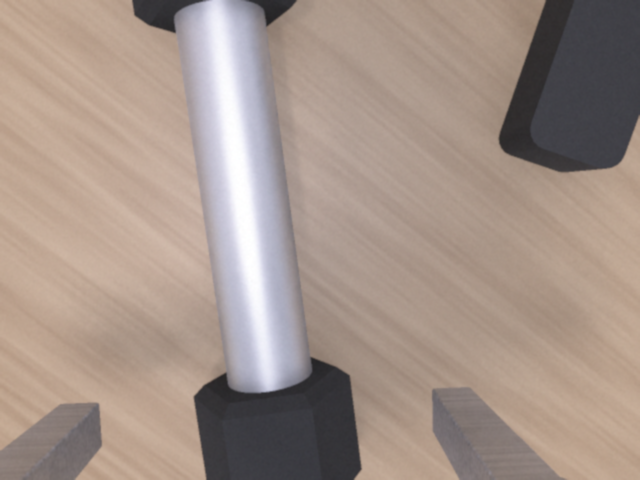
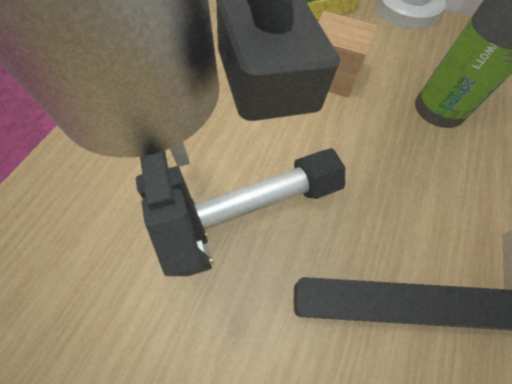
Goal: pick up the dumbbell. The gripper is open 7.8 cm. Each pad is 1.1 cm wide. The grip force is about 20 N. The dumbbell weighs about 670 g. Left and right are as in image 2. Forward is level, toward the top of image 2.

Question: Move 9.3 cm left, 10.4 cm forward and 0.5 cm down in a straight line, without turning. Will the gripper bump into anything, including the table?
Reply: No.
